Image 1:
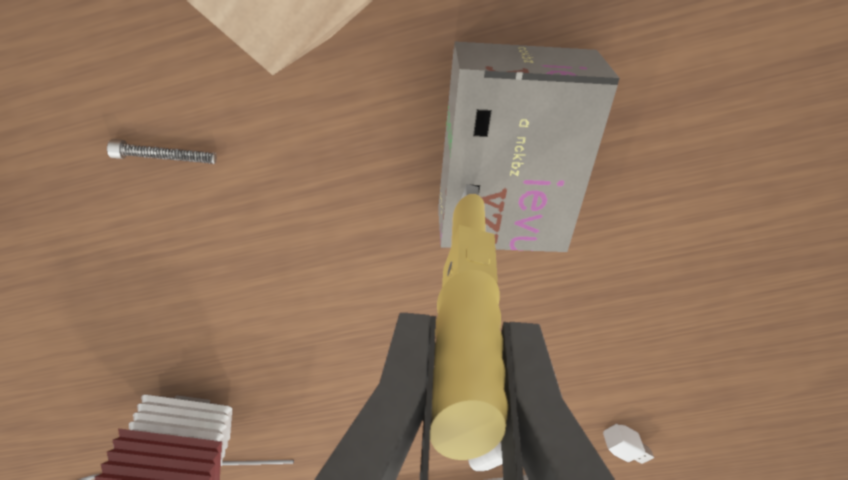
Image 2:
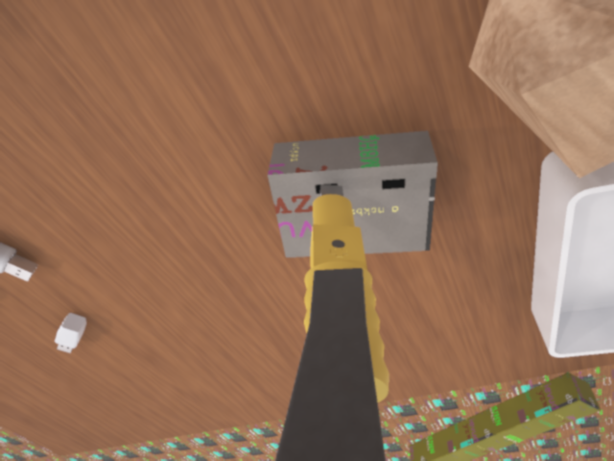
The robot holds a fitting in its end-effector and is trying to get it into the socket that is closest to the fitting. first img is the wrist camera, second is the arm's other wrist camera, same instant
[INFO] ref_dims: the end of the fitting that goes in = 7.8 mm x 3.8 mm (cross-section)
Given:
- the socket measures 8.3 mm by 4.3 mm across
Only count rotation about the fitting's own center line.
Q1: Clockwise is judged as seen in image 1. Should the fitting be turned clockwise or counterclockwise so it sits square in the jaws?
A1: counterclockwise
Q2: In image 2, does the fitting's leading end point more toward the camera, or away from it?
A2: away
